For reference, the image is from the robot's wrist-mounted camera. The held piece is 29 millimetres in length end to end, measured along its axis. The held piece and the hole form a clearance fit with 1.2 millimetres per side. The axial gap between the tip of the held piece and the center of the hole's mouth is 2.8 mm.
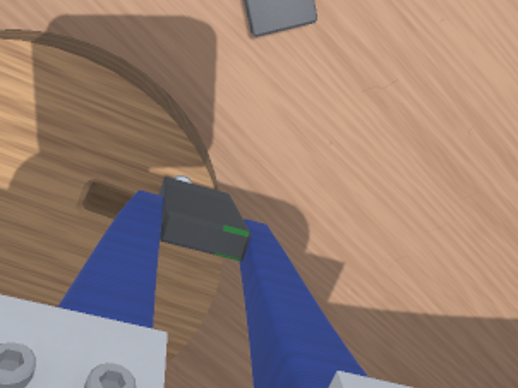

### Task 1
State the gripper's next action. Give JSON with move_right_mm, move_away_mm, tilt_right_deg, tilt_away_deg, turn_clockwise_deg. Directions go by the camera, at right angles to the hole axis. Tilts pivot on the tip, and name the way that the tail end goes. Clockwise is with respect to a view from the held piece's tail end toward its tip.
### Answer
{"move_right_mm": -17.3, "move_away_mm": 7.5, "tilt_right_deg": -2, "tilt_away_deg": 11, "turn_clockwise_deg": 5}
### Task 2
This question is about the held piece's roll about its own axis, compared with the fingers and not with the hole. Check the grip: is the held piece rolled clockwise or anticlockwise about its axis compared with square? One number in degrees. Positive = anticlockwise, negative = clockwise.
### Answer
0
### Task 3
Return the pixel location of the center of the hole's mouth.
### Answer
[122, 209]
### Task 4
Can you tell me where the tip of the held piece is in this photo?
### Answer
[194, 195]
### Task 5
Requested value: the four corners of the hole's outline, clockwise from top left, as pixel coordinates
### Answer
[91, 181], [164, 208], [152, 235], [79, 210]
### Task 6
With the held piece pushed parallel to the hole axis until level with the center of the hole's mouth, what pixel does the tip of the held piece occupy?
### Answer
[193, 190]
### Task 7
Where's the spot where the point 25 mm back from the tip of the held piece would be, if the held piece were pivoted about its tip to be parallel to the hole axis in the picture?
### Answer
[194, 252]
